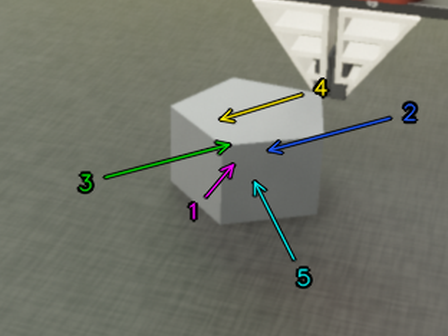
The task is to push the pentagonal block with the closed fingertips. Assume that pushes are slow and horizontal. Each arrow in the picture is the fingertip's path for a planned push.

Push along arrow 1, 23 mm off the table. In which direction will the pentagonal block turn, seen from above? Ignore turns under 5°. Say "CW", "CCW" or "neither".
neither
